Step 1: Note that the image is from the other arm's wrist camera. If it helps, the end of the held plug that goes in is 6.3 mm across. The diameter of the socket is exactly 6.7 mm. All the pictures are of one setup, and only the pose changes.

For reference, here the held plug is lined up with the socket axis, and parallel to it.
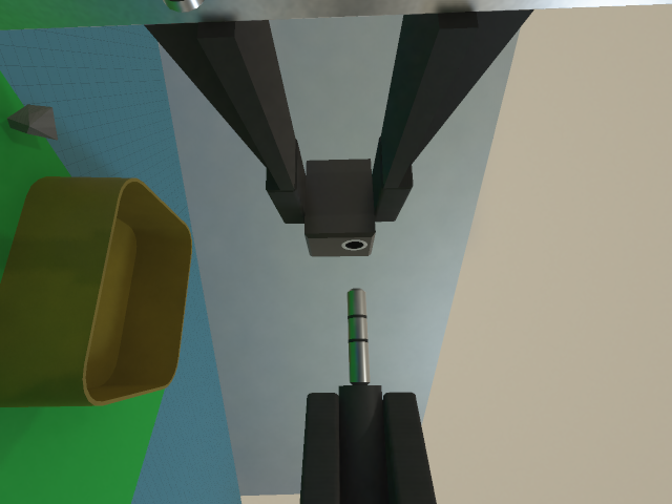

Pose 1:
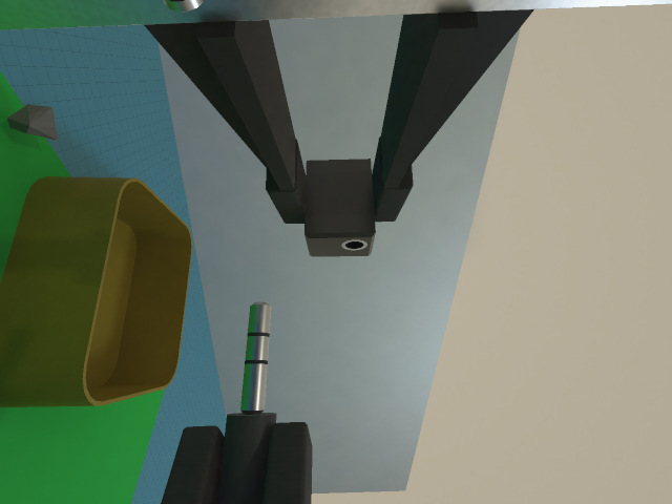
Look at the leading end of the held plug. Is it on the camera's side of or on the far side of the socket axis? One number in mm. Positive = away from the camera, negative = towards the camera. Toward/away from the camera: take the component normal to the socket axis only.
-7.9

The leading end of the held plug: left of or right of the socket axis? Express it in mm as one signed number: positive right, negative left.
-30.5

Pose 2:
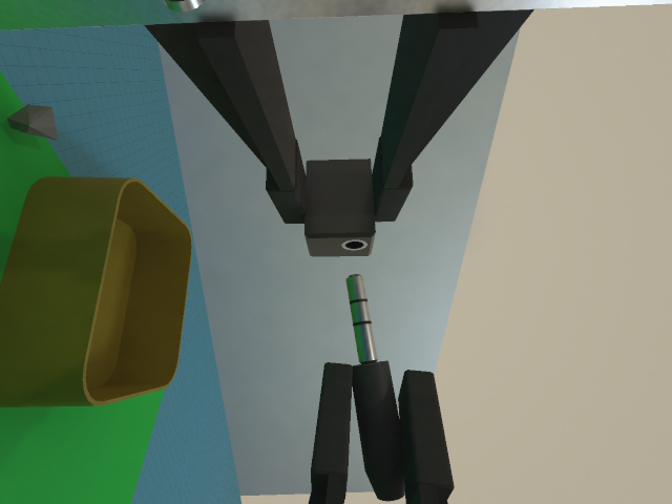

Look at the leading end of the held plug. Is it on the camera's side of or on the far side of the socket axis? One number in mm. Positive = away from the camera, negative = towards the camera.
3.5

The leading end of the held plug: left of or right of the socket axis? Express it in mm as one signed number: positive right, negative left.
-0.6

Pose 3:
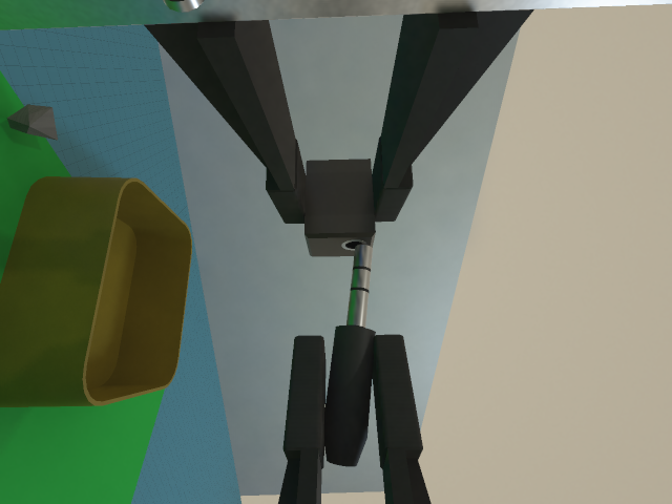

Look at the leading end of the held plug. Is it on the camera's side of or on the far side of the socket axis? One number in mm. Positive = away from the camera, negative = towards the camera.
0.0

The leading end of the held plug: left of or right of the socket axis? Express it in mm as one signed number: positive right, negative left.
3.5

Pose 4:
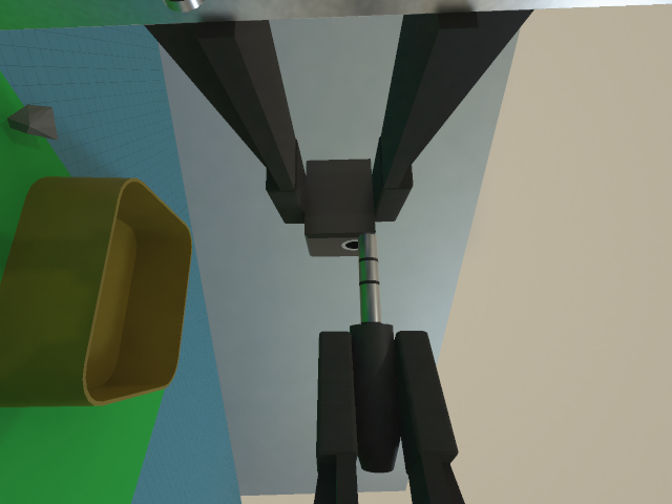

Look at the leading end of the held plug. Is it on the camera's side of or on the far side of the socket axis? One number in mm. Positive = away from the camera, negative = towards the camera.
-8.7

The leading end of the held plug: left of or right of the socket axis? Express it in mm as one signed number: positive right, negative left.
4.5

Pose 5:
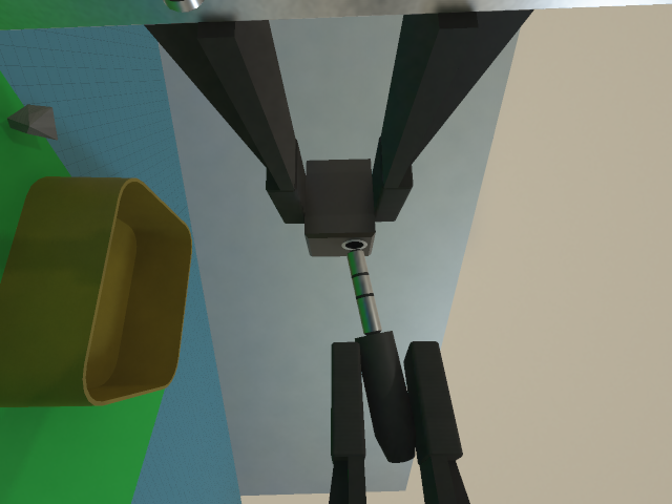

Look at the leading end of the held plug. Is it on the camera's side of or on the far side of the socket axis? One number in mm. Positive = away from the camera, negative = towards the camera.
1.7

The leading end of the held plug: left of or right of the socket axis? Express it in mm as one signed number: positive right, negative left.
-0.1

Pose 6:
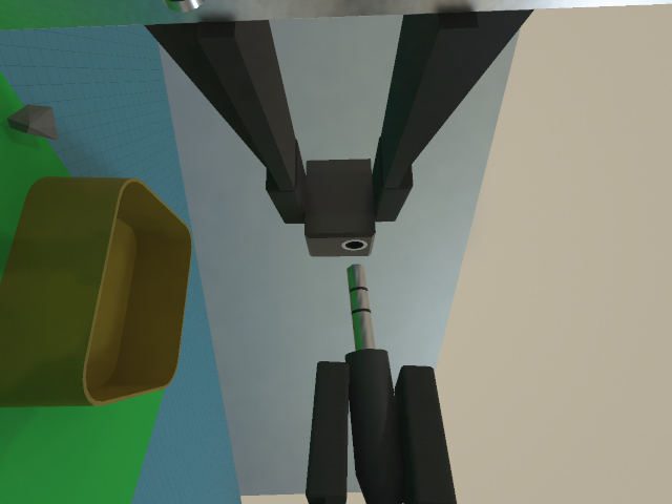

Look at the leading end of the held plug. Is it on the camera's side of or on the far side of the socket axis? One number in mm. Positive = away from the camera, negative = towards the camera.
0.0

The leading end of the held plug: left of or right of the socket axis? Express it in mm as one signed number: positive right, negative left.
0.0
